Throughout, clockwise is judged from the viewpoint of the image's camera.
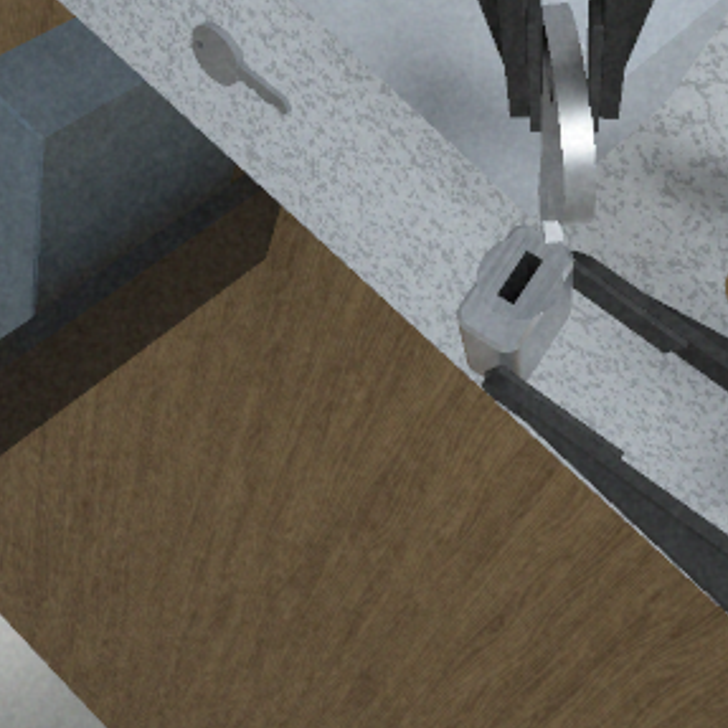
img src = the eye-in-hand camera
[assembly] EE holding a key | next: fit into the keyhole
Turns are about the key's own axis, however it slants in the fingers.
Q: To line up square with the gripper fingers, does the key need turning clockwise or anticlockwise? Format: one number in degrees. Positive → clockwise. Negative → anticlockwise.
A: 9
